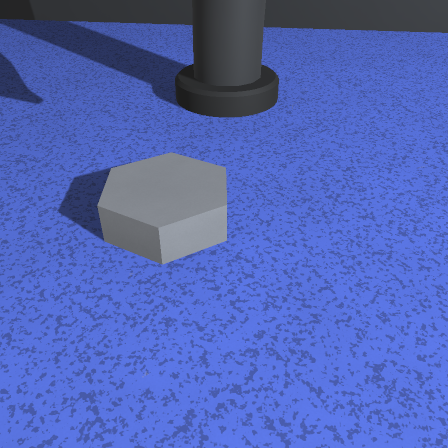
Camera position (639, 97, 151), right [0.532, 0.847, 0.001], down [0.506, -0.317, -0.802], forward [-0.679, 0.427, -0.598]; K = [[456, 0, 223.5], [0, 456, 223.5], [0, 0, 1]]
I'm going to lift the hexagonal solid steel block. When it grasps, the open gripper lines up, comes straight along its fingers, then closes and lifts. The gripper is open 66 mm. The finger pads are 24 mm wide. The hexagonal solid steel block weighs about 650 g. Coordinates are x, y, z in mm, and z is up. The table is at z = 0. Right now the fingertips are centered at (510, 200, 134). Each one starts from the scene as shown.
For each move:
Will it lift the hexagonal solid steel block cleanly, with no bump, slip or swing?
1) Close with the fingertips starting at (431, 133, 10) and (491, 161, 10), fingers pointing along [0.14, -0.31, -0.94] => No
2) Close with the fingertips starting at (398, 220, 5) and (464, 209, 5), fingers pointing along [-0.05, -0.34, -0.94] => No
